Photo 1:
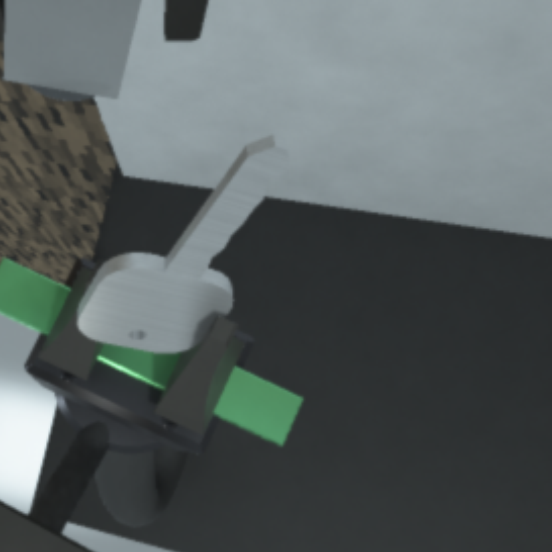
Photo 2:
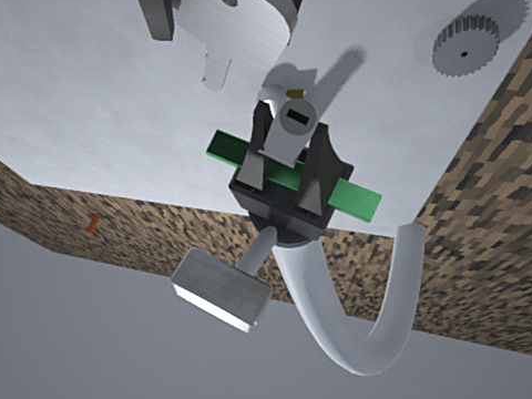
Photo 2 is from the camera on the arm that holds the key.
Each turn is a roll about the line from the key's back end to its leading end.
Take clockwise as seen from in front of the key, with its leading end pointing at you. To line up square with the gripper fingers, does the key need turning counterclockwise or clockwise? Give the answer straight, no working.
clockwise
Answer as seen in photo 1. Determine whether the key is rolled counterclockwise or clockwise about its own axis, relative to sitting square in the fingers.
counterclockwise
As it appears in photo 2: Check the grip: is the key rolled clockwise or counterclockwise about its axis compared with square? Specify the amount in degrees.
23° clockwise
